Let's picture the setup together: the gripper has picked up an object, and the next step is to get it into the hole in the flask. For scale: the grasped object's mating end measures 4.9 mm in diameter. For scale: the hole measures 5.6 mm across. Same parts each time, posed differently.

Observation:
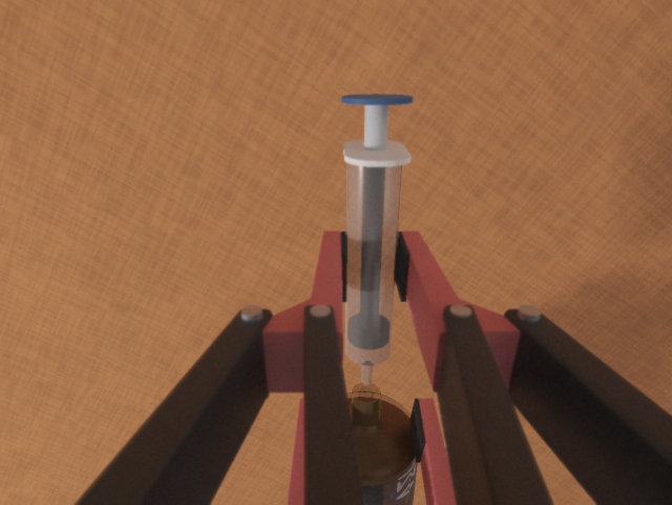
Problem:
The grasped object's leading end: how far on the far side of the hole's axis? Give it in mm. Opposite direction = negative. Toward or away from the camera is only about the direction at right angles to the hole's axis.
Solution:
-3.7
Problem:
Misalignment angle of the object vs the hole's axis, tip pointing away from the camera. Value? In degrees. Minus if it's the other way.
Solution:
0.0

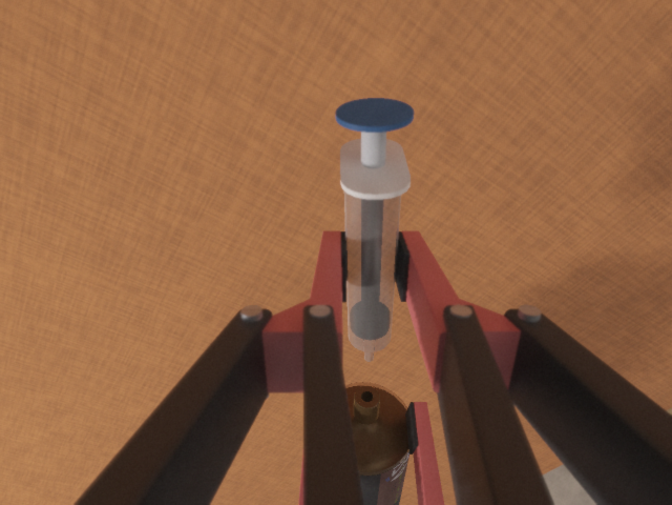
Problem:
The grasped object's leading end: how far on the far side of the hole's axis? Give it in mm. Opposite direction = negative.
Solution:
+1.5
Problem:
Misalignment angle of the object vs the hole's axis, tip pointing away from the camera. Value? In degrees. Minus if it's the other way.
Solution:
+2.0

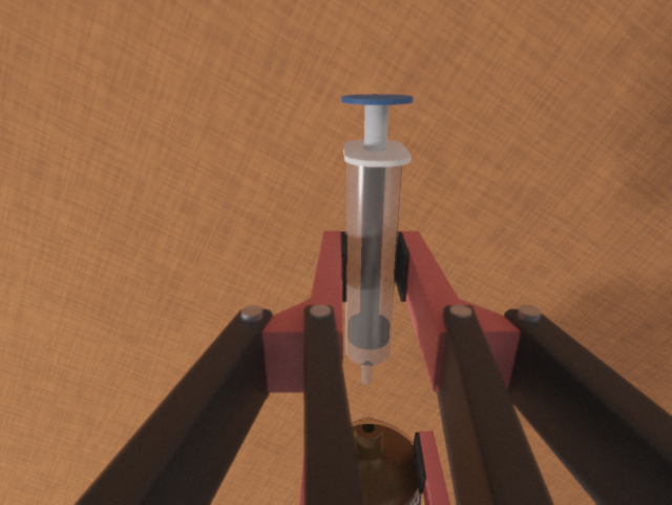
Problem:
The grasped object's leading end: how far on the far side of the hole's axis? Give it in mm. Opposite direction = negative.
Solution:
-1.4
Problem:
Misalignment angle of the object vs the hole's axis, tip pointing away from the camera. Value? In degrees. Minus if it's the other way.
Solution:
-2.4

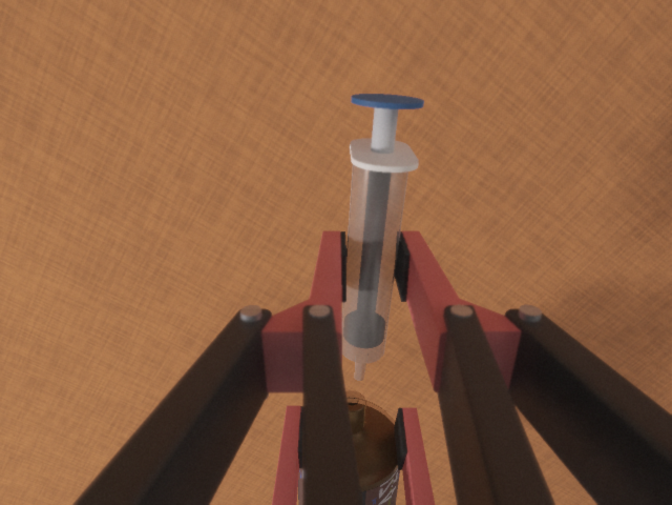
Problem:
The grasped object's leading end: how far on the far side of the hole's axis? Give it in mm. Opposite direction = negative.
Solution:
-2.6
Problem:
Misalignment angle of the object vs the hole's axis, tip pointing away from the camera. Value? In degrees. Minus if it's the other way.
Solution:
+1.3

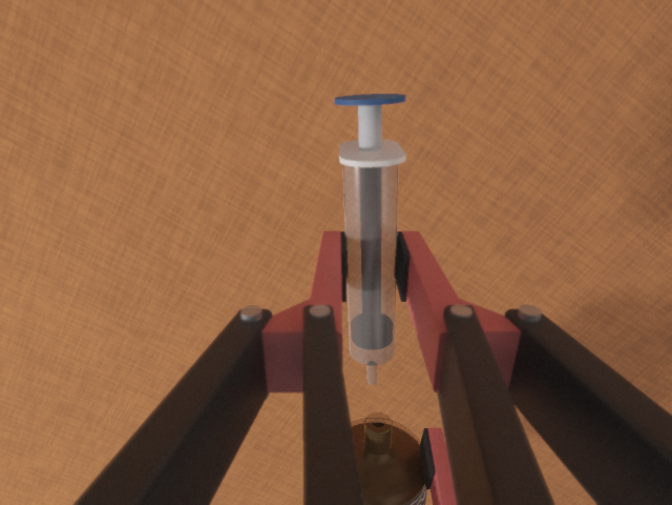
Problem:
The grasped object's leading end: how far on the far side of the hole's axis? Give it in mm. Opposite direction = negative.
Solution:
-6.7

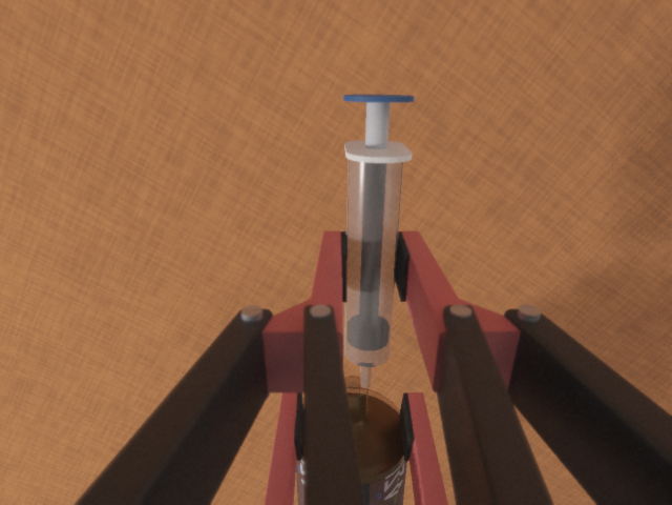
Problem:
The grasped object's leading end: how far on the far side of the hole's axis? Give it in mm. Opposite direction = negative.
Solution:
+0.7
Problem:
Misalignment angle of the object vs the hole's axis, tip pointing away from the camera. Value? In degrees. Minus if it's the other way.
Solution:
-1.5

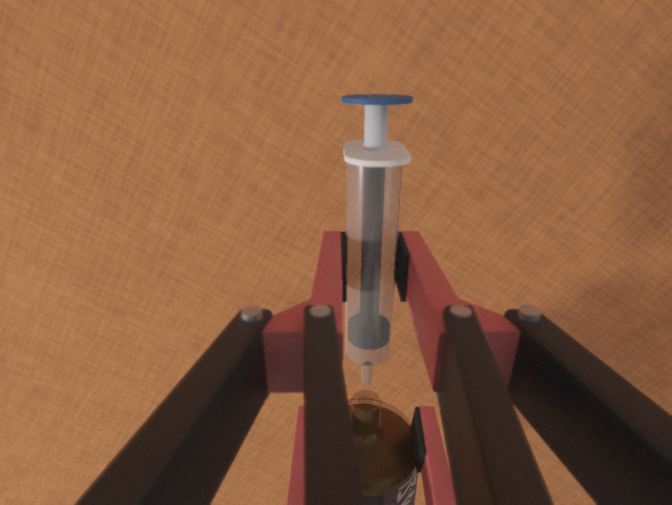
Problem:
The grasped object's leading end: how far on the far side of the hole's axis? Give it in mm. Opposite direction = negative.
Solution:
0.0
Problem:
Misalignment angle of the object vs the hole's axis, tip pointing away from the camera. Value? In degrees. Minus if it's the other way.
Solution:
0.0

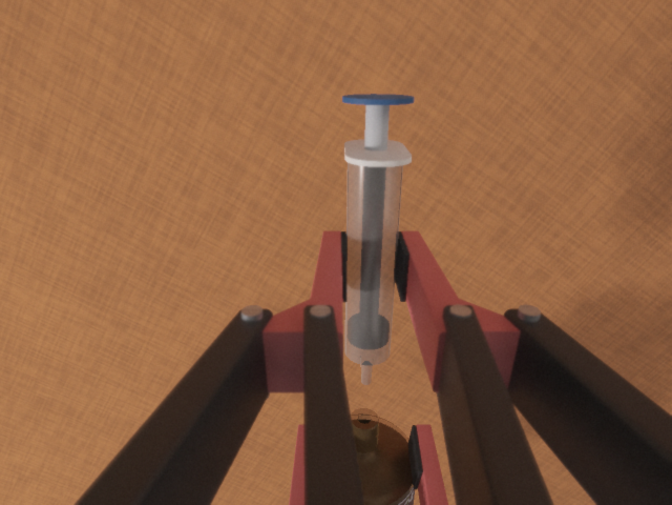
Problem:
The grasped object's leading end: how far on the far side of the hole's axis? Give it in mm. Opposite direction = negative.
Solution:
-0.1
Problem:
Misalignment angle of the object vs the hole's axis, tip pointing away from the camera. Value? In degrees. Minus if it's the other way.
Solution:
0.0
